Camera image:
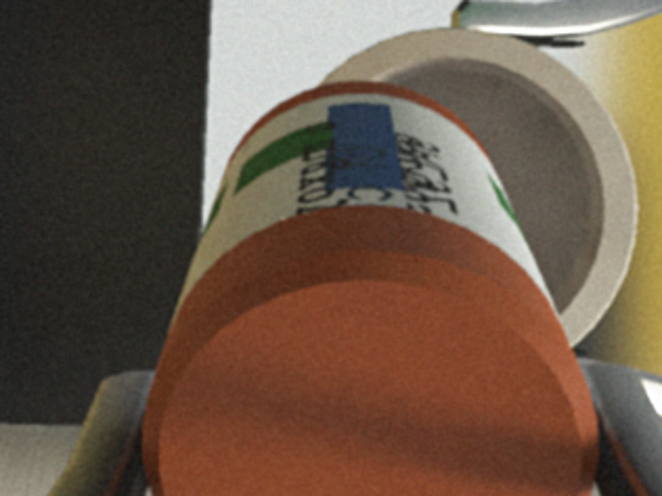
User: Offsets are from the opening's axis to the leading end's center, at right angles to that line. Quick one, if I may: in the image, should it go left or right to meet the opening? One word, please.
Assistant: right
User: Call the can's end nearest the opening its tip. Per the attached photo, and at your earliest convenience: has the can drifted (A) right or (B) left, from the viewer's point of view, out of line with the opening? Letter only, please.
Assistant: B
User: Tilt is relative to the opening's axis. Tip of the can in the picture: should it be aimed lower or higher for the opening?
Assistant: lower
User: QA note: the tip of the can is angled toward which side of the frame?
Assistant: Left
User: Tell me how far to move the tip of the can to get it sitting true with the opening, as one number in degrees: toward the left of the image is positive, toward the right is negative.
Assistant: -8°
